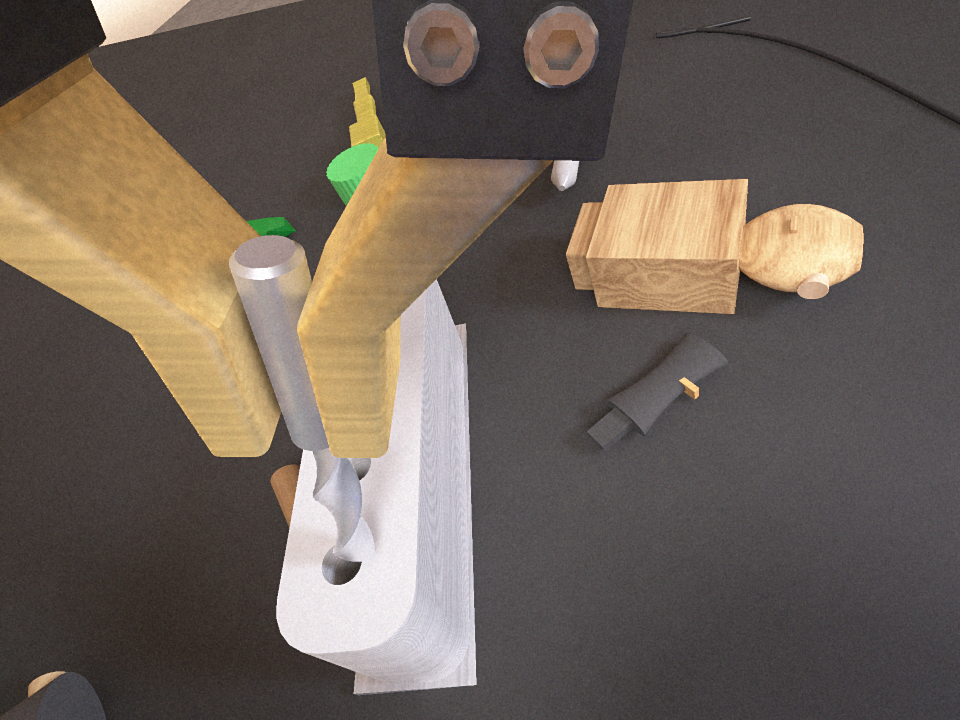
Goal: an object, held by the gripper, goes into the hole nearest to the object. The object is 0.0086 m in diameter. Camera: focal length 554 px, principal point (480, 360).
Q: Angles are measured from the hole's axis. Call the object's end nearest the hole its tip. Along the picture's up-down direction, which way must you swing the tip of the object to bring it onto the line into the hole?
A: Upward
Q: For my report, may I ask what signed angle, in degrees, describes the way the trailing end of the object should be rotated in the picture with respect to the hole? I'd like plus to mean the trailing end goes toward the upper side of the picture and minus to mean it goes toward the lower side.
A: -8°
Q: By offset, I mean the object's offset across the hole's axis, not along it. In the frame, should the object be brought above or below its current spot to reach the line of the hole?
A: Below
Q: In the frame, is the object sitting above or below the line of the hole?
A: Above
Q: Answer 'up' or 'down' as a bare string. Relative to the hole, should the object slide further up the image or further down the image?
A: down
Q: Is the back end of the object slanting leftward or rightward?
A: It slants rightward.
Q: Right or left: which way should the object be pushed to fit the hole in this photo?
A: It should be pushed to the left.
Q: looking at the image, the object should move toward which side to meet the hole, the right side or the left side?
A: the left side
